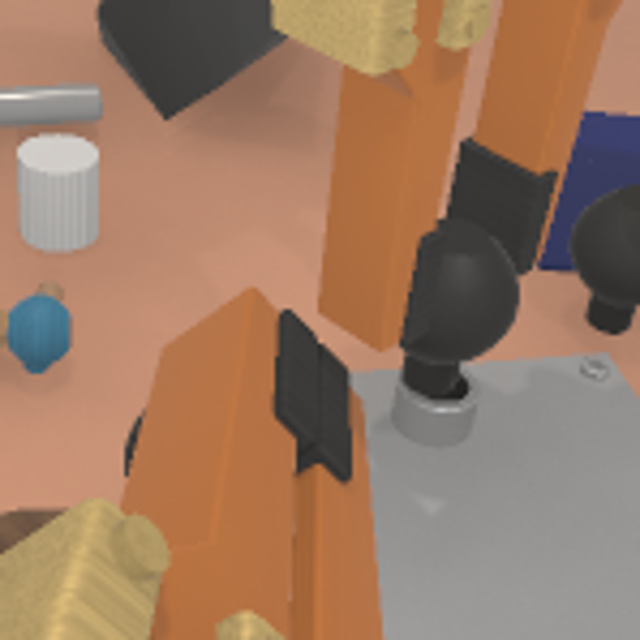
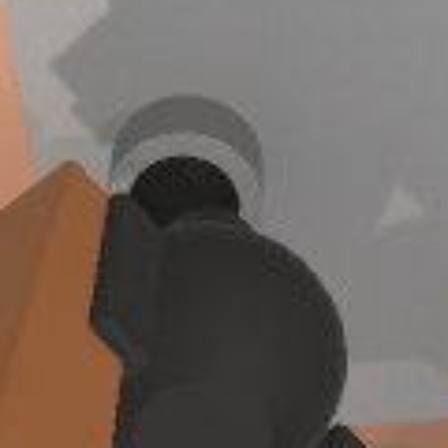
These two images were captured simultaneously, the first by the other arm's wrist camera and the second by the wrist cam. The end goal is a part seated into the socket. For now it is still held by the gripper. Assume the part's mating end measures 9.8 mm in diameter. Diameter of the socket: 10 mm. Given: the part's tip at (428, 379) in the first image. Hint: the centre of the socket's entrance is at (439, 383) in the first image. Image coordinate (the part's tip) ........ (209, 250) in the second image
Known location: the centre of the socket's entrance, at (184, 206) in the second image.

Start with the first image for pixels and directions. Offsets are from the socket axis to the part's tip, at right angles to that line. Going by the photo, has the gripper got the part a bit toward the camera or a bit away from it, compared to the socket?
A bit toward the camera, 3.5 mm.

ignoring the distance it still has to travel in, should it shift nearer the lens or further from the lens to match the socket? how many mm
further from the lens, 3.5 mm
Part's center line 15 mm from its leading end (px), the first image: (442, 311)
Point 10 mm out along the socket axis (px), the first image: (449, 339)
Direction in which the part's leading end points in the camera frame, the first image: [-0.11, 0.79, 0.61]
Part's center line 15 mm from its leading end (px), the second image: (206, 336)
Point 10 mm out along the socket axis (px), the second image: (179, 258)
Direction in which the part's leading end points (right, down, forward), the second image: [-0.01, -0.55, 0.84]
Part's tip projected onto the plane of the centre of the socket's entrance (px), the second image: (210, 235)
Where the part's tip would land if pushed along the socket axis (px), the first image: (425, 392)
